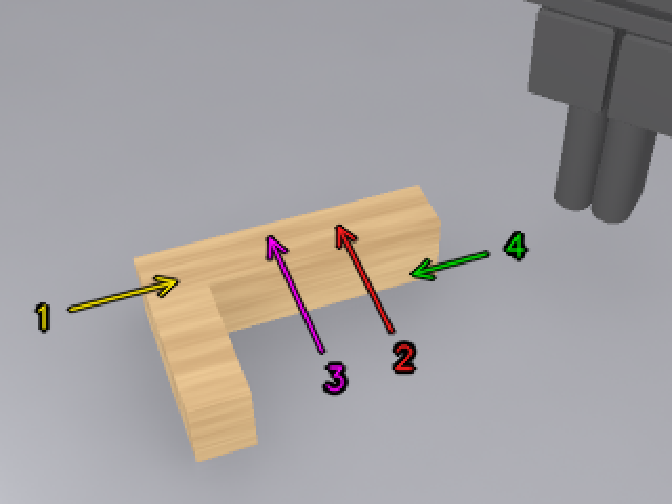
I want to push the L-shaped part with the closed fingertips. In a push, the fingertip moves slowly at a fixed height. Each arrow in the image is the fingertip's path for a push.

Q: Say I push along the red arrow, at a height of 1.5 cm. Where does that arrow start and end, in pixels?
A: From (391, 331) to (339, 227)

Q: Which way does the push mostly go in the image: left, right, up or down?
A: up

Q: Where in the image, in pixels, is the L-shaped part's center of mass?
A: (264, 298)

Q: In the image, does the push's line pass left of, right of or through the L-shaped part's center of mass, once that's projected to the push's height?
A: Right of it

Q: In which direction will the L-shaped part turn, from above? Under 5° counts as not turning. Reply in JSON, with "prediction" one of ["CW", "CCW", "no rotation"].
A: {"prediction": "CCW"}
